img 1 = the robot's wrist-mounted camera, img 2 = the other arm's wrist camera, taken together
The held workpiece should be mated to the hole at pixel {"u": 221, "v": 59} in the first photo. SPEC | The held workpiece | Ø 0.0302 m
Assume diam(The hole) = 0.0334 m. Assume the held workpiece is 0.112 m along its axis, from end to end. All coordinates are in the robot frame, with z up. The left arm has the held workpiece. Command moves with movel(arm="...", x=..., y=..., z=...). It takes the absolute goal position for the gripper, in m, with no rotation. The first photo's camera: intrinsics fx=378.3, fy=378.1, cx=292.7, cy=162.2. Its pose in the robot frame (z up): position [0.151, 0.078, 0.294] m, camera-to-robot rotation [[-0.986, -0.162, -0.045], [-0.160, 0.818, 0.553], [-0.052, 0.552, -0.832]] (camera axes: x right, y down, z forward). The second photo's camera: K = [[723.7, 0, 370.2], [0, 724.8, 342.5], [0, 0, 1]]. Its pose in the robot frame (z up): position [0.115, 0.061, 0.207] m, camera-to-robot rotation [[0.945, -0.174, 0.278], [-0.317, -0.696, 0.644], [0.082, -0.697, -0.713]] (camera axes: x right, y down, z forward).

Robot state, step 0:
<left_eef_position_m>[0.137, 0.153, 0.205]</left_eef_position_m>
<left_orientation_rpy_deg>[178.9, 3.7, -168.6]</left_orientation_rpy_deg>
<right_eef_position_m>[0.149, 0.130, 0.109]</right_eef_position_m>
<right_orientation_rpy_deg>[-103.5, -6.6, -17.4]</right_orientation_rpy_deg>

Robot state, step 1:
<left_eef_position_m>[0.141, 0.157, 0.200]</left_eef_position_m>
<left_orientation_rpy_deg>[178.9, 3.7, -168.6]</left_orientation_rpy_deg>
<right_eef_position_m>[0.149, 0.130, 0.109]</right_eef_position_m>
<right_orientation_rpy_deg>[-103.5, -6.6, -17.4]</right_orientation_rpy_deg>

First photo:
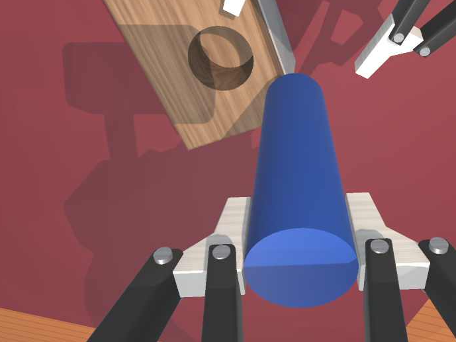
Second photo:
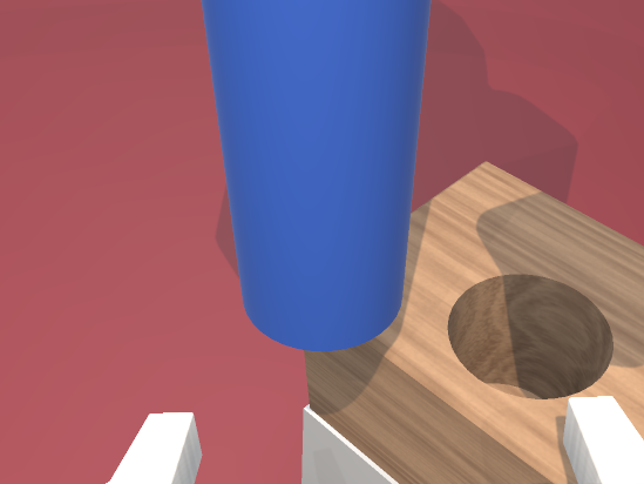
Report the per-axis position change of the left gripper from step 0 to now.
[0.004, 0.004, -0.005]
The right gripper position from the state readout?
[0.149, 0.130, 0.109]
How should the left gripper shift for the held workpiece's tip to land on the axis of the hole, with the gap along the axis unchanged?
movel(arm="left", x=0.180, y=0.145, z=0.203)
